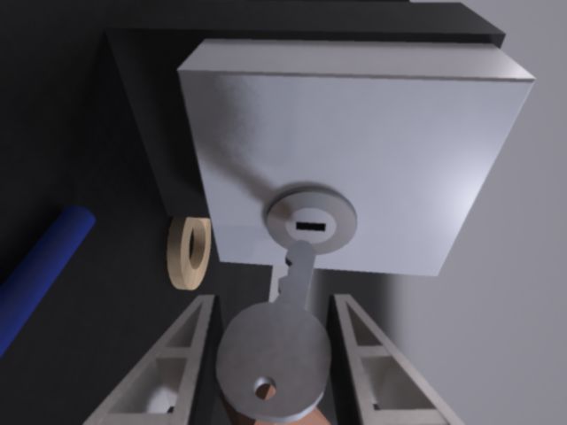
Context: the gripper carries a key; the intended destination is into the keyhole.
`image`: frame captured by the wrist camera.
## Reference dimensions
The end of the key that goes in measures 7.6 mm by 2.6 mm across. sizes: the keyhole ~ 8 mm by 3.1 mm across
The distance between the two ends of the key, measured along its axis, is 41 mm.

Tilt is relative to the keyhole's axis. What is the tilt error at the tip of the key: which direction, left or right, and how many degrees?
Right, 8°
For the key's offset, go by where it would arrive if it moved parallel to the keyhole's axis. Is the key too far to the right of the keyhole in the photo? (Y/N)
N
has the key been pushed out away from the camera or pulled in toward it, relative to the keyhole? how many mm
pushed out away from the camera, 2 mm
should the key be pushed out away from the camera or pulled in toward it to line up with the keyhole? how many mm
pulled in toward the camera, 2 mm
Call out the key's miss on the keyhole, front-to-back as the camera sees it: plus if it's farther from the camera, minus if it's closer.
+2 mm
